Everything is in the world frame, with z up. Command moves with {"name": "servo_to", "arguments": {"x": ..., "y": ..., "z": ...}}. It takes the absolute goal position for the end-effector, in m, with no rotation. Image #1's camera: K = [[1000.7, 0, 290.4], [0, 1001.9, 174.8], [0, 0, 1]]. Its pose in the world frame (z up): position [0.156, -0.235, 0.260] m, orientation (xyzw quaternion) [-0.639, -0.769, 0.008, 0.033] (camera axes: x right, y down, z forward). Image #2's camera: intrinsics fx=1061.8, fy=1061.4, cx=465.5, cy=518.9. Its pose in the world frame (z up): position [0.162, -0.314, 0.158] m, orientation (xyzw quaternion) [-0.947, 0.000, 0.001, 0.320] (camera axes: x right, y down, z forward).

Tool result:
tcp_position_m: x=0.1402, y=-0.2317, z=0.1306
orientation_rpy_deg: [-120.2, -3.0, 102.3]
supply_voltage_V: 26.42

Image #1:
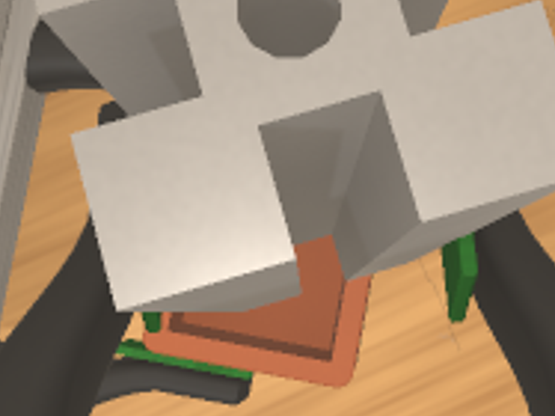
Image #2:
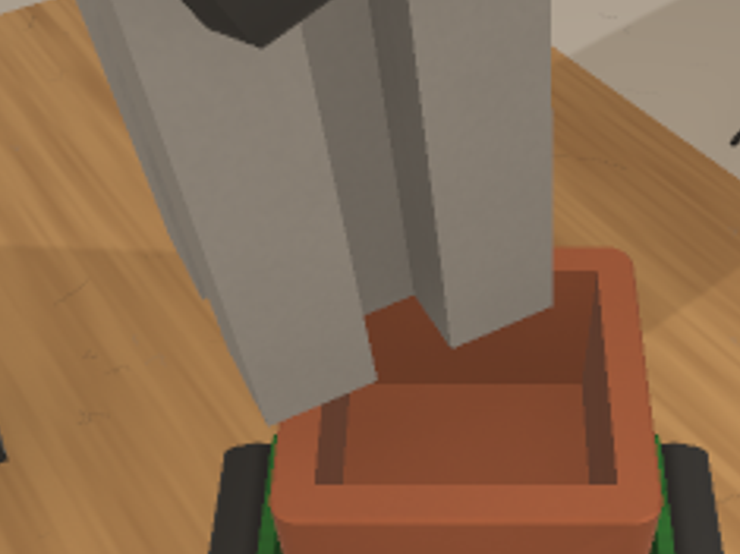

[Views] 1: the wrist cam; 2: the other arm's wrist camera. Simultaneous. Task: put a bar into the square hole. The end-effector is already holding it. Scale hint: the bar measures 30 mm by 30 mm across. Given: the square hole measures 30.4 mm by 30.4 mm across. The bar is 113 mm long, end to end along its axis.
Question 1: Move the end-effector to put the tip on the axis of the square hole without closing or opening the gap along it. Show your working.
Now at x=0.1402, y=-0.2317, z=0.1306
Move by x=0.0116, y=-0.0045, z=-0.0003
x: 0.1402 + 0.0116 = 0.1518
y: -0.2317 - 0.0045 = -0.2362
z: 0.1306 - 0.0003 = 0.1303
Final answer: {"name": "servo_to", "arguments": {"x": 0.1518, "y": -0.2362, "z": 0.1303}}
